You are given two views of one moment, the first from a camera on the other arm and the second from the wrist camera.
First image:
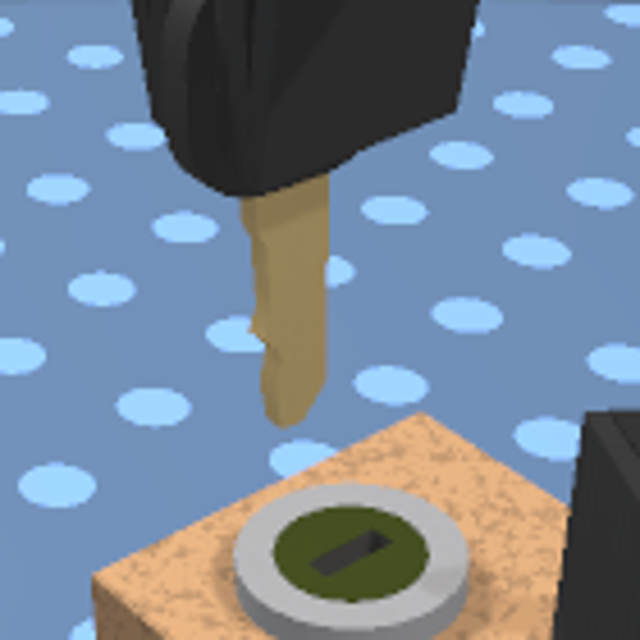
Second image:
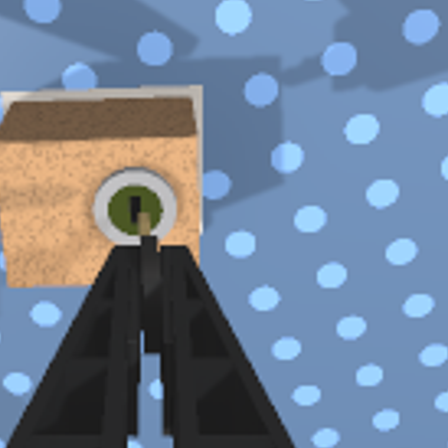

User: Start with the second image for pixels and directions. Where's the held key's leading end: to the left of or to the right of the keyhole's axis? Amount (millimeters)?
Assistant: Right, 1.9 mm

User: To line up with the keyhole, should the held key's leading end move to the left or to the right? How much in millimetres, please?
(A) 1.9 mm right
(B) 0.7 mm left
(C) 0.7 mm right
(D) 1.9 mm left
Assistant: D

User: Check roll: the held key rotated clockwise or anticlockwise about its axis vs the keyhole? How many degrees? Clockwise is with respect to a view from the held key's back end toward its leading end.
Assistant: Clockwise, 2°

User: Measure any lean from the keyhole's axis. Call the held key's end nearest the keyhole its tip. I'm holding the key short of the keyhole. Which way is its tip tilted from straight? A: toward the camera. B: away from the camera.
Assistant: A

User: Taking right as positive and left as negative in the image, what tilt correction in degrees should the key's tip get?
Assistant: 3°

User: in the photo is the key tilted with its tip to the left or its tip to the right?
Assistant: left

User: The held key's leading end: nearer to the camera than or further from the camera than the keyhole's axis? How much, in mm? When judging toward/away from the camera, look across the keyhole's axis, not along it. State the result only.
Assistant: Nearer, 5.0 mm

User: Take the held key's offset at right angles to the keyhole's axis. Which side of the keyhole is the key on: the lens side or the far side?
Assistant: the lens side
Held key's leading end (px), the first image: (284, 420)
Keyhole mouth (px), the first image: (350, 553)
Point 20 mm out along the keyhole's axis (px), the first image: (350, 354)
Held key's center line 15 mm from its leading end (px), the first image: (284, 254)
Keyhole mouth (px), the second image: (135, 210)
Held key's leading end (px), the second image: (143, 216)
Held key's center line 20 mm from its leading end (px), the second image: (147, 263)
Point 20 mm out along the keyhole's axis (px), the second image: (133, 248)
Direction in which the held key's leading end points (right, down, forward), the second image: [-0.04, -0.48, 0.88]
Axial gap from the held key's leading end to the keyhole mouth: 14.6 mm
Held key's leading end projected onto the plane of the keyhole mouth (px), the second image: (144, 190)
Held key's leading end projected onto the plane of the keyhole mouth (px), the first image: (287, 562)
